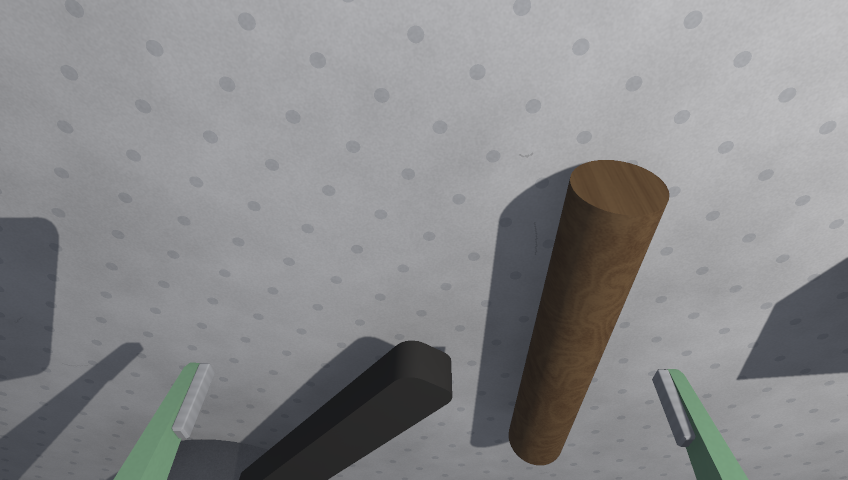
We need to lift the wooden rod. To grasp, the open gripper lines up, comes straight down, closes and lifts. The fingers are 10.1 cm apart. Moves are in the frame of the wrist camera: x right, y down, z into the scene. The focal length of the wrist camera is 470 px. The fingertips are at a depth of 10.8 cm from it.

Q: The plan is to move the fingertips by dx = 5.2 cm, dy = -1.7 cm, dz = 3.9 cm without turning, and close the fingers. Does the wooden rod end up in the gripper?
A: Yes
